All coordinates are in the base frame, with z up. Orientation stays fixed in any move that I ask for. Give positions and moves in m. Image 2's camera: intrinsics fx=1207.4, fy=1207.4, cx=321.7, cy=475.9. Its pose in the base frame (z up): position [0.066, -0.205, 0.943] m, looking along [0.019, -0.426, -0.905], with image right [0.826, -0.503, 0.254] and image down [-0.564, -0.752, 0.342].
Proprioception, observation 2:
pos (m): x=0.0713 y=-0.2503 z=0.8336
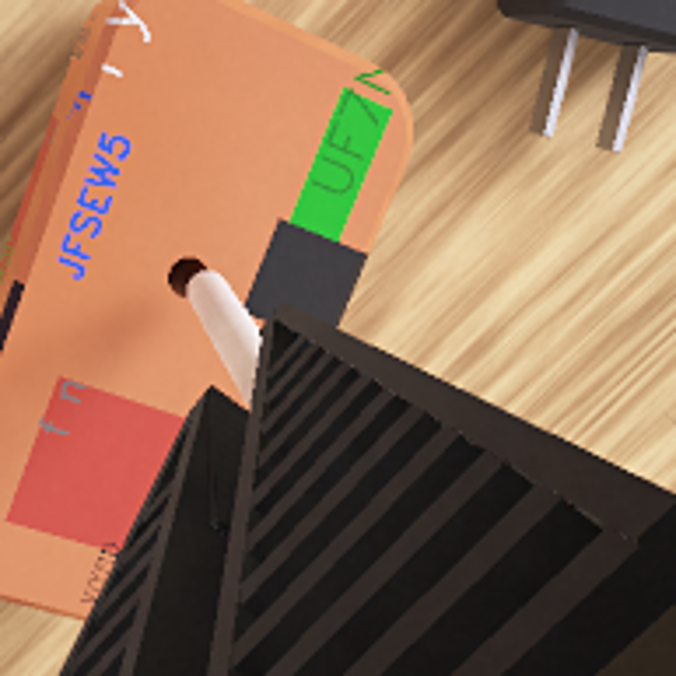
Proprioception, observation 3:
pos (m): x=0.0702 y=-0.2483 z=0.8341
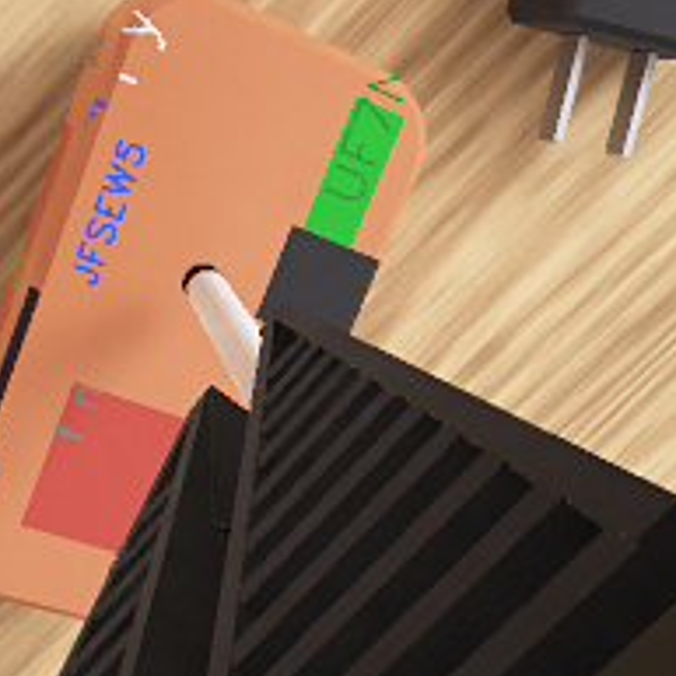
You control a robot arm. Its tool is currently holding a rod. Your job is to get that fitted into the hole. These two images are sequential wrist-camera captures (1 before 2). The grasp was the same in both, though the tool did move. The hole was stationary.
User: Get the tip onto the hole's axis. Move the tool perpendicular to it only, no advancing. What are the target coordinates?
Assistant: x=0.0704 y=-0.2493 z=0.8341
